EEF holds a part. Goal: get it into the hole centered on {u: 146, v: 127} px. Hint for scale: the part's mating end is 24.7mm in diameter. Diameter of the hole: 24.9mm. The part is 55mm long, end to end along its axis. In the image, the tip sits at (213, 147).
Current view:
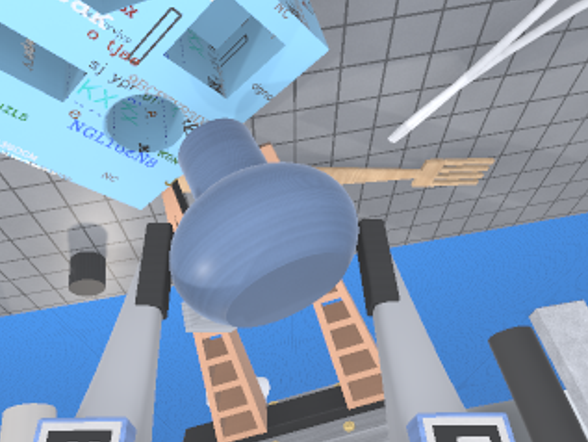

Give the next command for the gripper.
Swing the part's back end 14.2° to the left, pivoting on its tip. Shift the part 20.5 mm to the left and 1.1 mm nearer to the camera. Then guide it straight in.
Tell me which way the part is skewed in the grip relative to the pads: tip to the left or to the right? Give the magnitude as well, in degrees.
Left, 22.8°
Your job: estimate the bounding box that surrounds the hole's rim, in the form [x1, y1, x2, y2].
[106, 96, 185, 154]
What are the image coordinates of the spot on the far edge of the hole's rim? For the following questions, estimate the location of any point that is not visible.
(151, 154)
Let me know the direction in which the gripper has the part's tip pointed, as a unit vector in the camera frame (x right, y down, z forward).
[-0.40, -0.78, 0.49]
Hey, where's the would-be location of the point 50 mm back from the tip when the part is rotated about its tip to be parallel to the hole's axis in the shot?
(236, 286)
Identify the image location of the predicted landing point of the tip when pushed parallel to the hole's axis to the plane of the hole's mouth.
(210, 125)
